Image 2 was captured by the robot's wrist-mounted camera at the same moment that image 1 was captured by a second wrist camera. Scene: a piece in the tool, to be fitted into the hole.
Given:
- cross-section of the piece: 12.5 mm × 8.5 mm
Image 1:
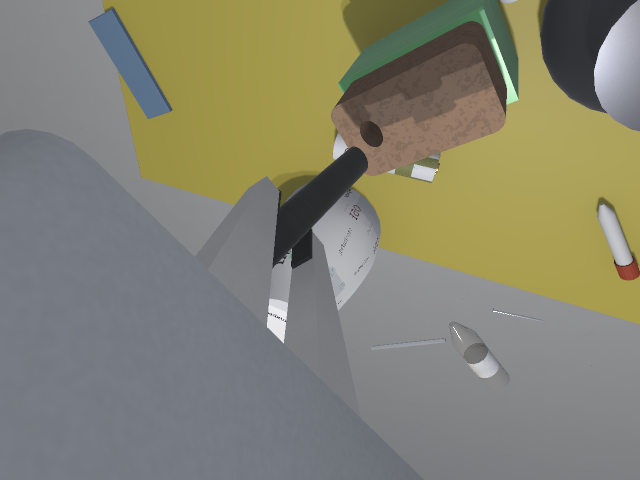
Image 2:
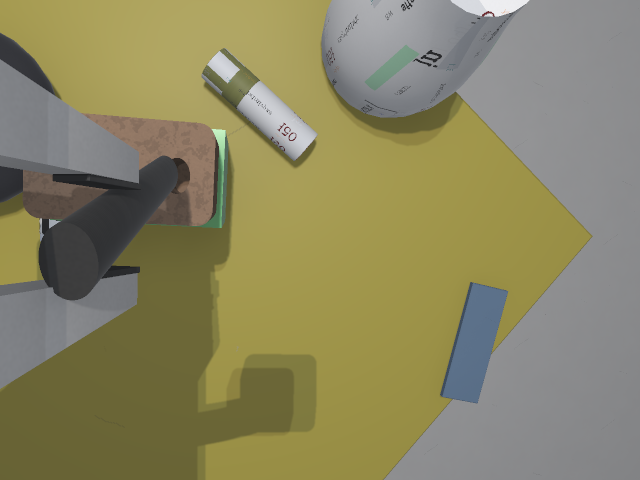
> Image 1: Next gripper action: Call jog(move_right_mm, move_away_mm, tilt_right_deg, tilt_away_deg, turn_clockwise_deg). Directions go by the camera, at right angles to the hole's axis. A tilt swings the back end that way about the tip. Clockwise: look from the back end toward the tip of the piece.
jog(0.3, 0.7, 9, 7, 2)
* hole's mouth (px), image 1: (371, 134)
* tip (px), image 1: (357, 159)
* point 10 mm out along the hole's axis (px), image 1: (366, 144)
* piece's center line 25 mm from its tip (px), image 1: (335, 180)
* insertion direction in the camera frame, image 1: [0.34, -0.62, 0.70]
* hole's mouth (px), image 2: (176, 175)
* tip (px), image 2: (165, 174)
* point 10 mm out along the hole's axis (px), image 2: (173, 174)
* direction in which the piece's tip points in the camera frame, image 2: [-0.14, -0.29, 0.95]
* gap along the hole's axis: 25.6 mm
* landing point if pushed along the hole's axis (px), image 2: (175, 177)
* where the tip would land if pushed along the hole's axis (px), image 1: (371, 132)
